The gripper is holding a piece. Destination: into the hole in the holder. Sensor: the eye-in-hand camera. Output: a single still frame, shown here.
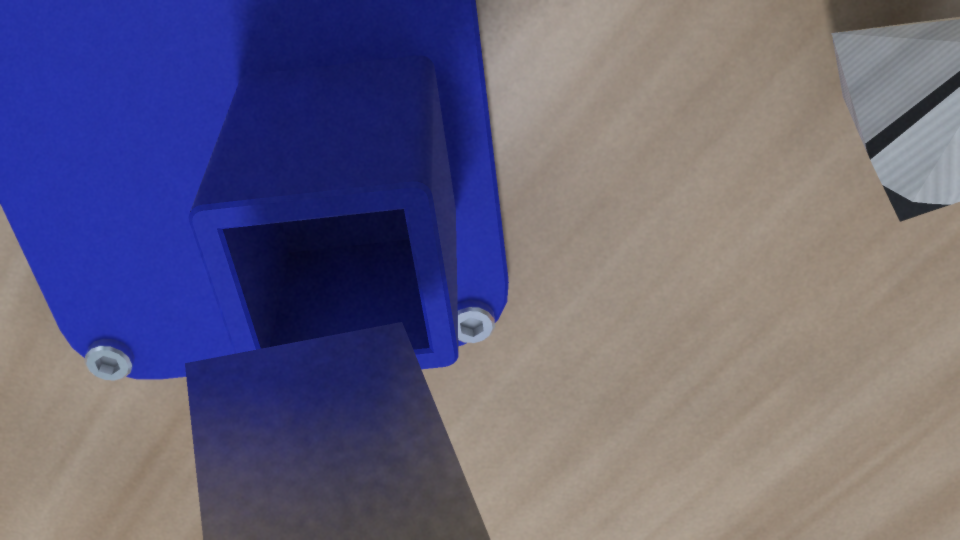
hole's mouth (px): (330,293)
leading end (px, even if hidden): (306,418)
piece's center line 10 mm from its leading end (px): (328,508)
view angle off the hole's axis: 38°
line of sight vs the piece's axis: 42°
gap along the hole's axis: 18 mm
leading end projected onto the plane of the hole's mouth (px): (327,282)

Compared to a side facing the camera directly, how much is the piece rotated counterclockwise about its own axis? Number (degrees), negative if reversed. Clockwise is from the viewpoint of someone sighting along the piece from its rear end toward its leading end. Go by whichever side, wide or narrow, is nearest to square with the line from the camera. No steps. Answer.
-4

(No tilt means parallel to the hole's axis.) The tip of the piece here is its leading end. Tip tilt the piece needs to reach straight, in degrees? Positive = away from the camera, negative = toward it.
-5°

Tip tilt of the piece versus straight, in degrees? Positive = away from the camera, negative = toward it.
+5°

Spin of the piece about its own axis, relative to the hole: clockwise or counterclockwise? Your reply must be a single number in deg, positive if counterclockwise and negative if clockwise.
-6

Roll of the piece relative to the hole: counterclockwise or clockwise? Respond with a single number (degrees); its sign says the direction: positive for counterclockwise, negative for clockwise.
-6
